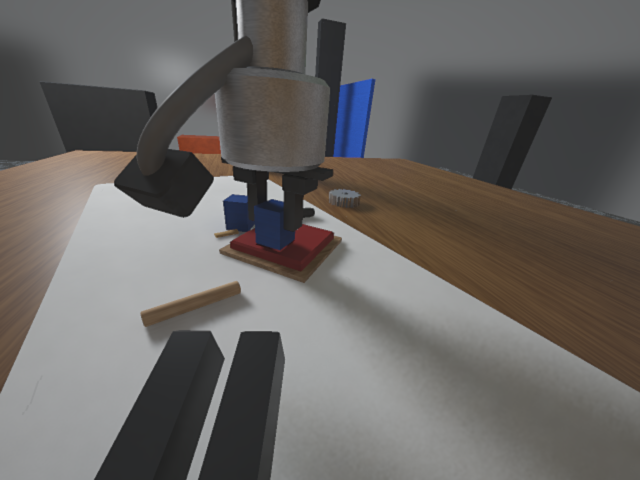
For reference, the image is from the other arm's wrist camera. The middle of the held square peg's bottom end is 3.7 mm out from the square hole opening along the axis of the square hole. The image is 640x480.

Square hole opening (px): [275, 242]
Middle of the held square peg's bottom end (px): [275, 240]
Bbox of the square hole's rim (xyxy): [255, 233, 295, 252]
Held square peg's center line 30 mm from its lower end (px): [275, 212]
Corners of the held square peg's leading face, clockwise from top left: [255, 242], [272, 232], [295, 239], [280, 250]
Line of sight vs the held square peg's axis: 62.7 degrees
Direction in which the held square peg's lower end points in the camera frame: [-0.07, 0.88, 0.46]
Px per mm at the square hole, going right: 1.0
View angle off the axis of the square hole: 62.4 degrees
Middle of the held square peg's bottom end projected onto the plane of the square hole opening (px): [275, 244]
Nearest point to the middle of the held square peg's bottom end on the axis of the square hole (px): [275, 239]
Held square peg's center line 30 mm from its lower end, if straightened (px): [275, 212]

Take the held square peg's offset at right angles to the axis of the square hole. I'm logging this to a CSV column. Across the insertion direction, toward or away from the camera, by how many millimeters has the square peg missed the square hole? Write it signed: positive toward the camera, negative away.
4.0

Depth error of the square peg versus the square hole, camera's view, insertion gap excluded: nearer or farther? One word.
nearer

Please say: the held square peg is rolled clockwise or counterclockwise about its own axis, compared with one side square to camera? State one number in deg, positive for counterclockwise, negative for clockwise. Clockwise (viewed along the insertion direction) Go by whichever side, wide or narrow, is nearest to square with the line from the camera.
-34.2

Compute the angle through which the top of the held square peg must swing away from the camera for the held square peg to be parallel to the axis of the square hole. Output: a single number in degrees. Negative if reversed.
0.1
